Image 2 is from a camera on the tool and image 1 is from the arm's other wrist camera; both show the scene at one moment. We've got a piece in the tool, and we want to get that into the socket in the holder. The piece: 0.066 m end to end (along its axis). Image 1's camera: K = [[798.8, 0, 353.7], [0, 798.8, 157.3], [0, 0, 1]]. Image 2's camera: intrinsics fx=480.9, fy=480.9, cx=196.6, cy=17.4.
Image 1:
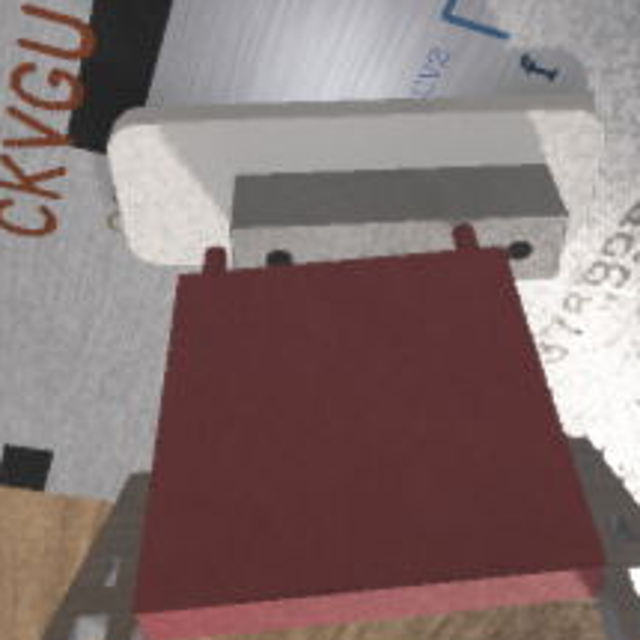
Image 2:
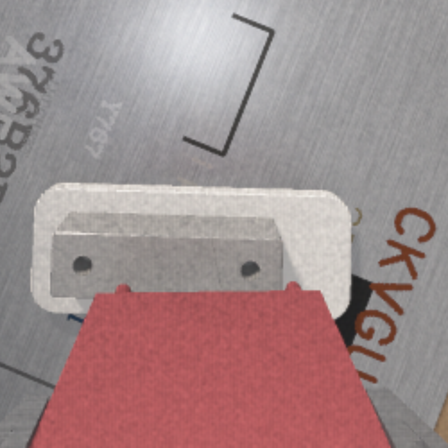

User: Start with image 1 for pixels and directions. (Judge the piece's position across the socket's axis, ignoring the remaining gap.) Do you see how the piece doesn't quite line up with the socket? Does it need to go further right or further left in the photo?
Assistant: It needs to go further right.
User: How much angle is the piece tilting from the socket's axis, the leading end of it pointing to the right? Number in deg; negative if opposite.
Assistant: -1
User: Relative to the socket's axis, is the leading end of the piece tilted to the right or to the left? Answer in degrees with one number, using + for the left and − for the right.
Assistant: 1
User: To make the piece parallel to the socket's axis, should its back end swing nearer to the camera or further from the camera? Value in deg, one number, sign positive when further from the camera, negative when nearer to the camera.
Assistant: 0
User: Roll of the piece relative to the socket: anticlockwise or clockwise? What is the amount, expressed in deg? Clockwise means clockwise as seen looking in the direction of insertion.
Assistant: Anticlockwise, 3°
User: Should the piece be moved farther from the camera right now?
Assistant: Yes
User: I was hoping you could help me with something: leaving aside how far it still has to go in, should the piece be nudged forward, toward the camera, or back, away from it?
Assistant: back
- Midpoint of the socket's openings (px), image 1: [400, 255]
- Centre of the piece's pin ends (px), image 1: [340, 240]
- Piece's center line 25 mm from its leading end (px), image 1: [349, 344]
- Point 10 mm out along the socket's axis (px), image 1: [405, 293]
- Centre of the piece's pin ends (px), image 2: [208, 289]
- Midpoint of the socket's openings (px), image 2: [166, 268]
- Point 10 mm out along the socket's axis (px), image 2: [163, 287]
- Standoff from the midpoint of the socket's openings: 0.5 mm
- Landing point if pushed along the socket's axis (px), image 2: [207, 288]
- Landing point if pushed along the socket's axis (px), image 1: [339, 238]
